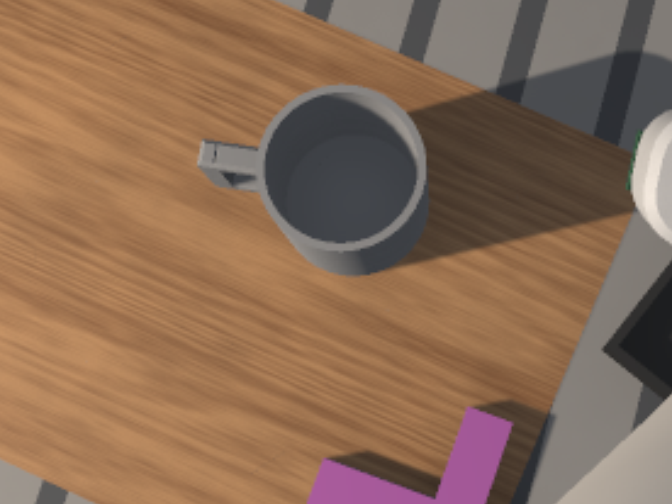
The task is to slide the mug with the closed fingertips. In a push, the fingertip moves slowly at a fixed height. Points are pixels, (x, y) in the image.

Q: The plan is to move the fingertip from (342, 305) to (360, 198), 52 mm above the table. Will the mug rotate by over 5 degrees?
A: Yes
